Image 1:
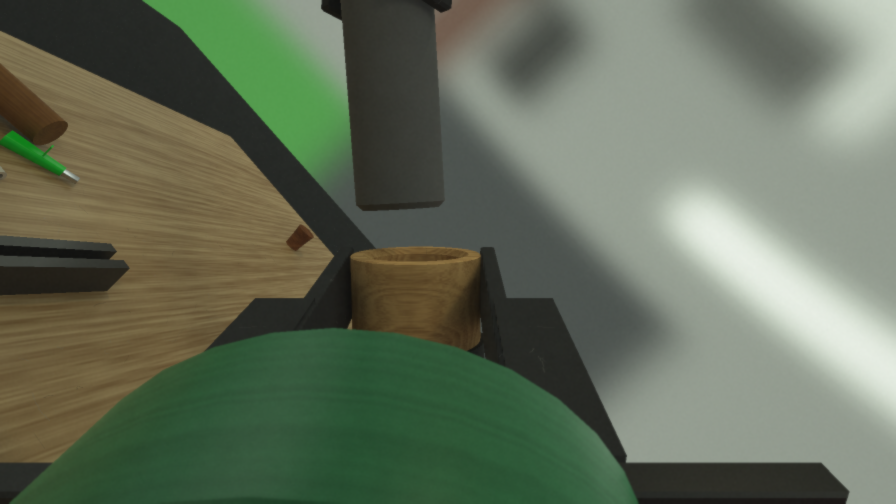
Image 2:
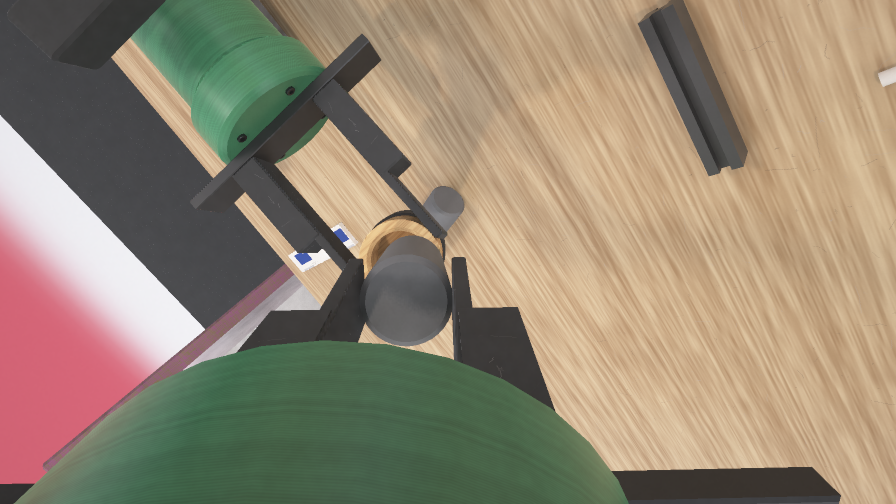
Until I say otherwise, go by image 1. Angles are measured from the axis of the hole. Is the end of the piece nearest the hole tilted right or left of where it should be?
right
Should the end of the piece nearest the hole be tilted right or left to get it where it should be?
left
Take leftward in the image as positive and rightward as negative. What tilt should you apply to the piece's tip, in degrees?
3°
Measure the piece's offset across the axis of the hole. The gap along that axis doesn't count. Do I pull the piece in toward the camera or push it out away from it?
Pull it in toward the camera, 5 mm.
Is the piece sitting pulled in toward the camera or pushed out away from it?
Pushed out away from the camera, 5 mm.
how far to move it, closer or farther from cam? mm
closer, 5 mm
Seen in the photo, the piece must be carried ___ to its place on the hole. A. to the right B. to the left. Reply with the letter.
A
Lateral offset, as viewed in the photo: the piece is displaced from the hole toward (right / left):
Left
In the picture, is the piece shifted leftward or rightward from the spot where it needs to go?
It's shifted leftward.
